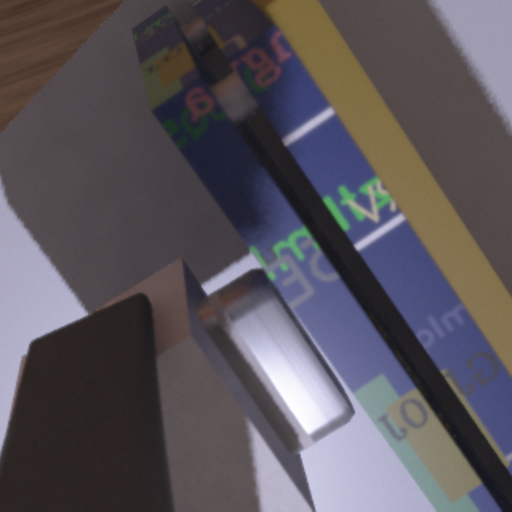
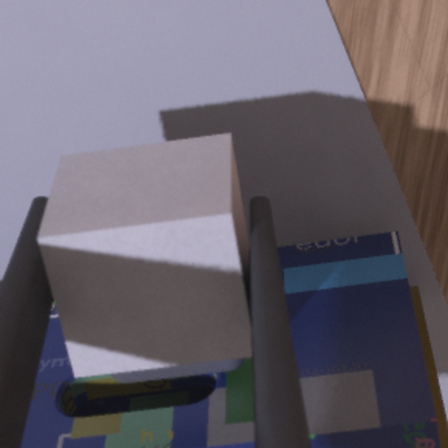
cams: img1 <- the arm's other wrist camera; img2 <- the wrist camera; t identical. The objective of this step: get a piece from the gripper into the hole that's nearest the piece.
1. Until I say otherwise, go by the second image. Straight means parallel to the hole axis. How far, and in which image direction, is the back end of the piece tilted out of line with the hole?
2.0° to the right

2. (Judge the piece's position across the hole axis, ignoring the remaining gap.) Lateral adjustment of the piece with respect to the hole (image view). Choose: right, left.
Left

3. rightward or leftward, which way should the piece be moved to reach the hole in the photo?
leftward

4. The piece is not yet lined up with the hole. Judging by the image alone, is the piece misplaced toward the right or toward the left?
Toward the right
